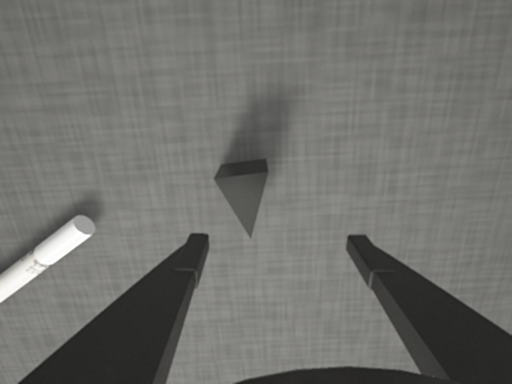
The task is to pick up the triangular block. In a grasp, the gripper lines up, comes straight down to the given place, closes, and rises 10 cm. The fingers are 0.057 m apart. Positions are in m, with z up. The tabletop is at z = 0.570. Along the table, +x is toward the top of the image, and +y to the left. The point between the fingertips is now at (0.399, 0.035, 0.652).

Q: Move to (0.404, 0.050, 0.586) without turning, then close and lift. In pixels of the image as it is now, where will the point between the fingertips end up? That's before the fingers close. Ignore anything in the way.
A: (245, 182)

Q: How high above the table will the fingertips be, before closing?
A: 0.016 m

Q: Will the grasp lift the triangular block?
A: Yes.
